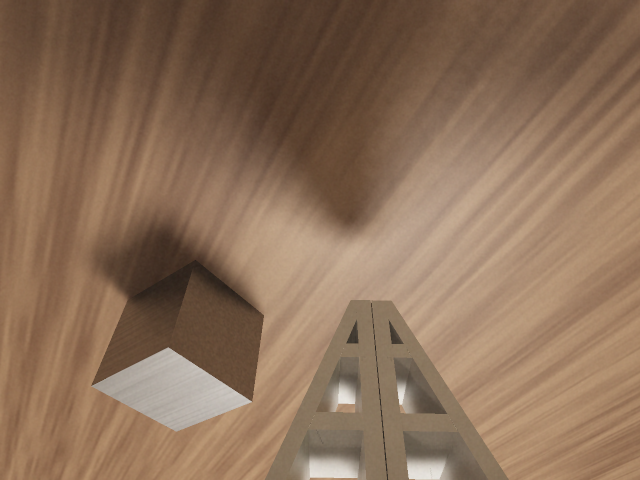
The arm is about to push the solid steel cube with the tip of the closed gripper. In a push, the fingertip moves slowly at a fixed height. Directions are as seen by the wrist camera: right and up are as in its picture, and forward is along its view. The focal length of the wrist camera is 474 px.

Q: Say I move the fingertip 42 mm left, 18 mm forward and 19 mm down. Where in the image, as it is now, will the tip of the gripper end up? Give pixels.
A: (210, 382)

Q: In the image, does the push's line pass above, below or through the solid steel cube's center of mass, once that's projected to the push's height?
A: Below it

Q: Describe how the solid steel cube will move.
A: It slides, and turns clockwise by about 35° (seen from above).

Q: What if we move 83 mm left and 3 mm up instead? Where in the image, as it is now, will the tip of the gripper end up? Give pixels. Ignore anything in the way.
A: (22, 312)

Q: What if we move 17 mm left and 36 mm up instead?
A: (297, 174)
